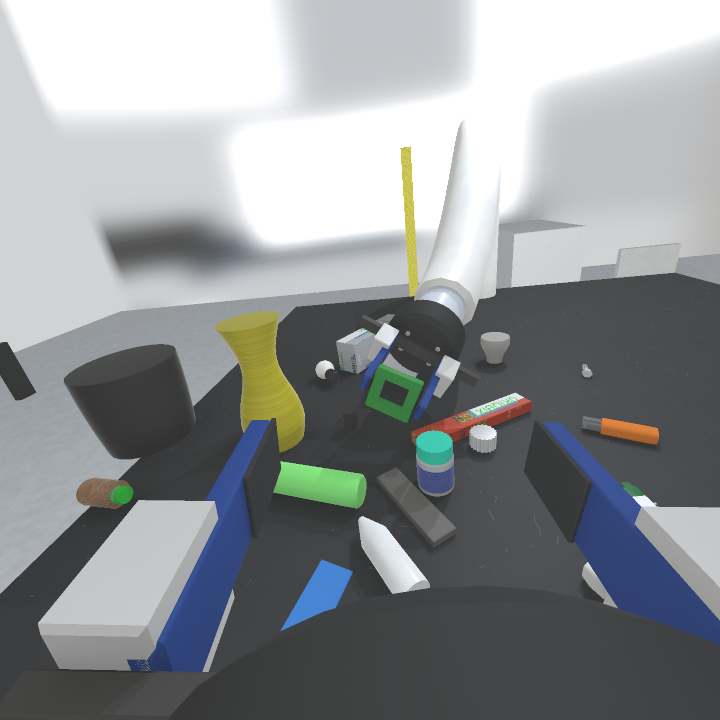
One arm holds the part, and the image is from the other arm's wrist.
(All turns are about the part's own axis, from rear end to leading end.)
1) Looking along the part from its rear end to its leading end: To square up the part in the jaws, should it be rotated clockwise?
No

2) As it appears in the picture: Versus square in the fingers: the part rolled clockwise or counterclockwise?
Counterclockwise

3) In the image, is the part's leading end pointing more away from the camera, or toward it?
Toward

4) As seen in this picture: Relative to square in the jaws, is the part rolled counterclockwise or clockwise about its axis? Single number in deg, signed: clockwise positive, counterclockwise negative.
-7
